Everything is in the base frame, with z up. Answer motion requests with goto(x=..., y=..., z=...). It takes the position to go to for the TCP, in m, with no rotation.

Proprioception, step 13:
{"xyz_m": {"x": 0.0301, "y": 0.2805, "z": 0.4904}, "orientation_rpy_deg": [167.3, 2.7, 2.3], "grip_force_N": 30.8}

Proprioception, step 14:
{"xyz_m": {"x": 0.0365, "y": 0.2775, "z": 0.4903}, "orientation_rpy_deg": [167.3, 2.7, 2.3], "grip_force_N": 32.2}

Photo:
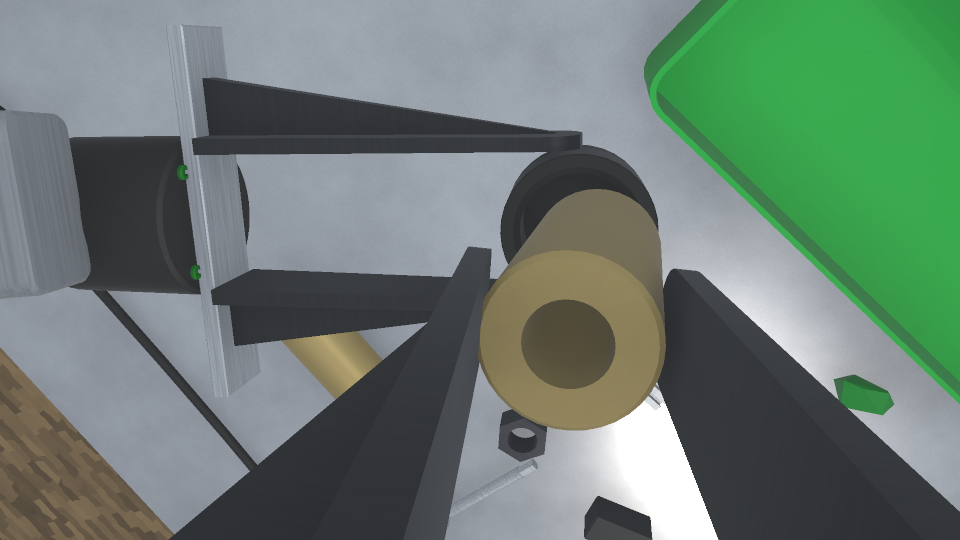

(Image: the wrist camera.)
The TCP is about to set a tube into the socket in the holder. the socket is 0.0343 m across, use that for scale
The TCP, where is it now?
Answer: {"x": 0.0365, "y": 0.2775, "z": 0.4903}
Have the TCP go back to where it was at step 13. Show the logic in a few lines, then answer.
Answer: Now at {"x": 0.0365, "y": 0.2775, "z": 0.4903}
Move by {"x": -0.0064, "y": 0.0030, "z": 0.0001}
x: 0.0365 - 0.0064 = 0.0301
y: 0.2775 + 0.0030 = 0.2805
z: 0.4903 + 0.0001 = 0.4904
So: goto(x=0.0301, y=0.2805, z=0.4904)
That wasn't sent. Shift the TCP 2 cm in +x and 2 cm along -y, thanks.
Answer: goto(x=0.0565, y=0.2575, z=0.4903)
